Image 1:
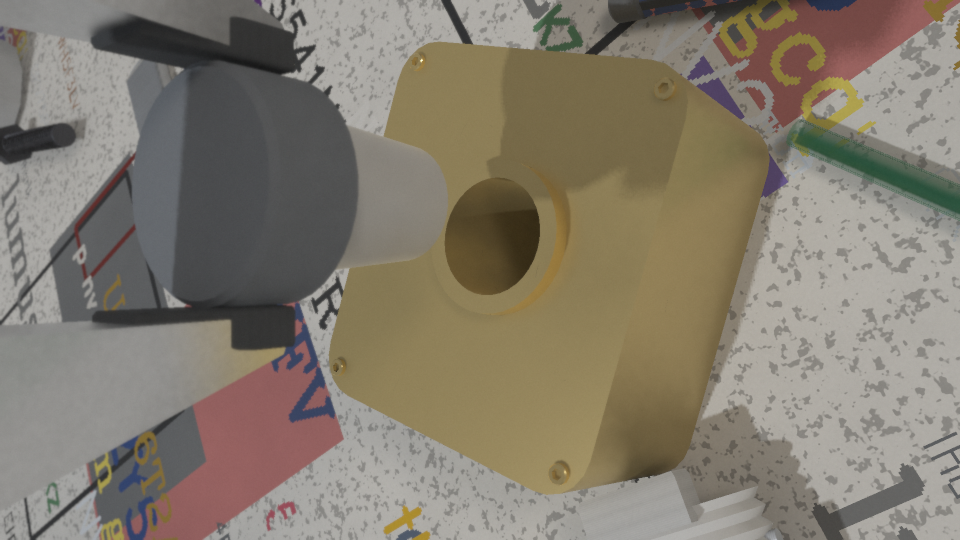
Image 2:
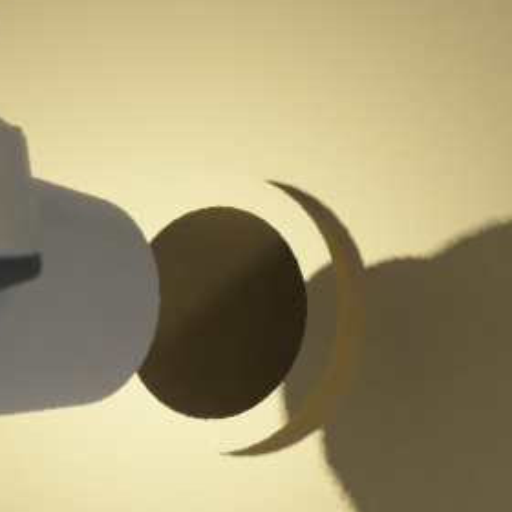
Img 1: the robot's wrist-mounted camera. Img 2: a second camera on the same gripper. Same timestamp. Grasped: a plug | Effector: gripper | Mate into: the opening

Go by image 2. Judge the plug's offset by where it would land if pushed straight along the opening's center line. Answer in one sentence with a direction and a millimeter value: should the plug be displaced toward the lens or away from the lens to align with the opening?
It should be displaced 2.1 mm away from the lens.
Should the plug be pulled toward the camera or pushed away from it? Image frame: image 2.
pushed
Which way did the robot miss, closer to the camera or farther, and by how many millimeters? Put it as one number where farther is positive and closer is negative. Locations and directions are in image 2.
-2.1 mm
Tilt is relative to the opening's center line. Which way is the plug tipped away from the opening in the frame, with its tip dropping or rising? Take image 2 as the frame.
rising
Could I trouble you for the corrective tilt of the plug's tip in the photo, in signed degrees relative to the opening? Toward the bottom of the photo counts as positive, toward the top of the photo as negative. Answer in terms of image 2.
+3°
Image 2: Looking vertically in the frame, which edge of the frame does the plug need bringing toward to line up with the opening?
The top edge
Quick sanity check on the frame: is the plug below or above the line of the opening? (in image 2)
Below
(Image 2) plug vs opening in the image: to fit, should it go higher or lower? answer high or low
high
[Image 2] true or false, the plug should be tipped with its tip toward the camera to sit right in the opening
false
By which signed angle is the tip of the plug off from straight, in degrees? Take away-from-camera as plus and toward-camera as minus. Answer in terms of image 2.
-6°
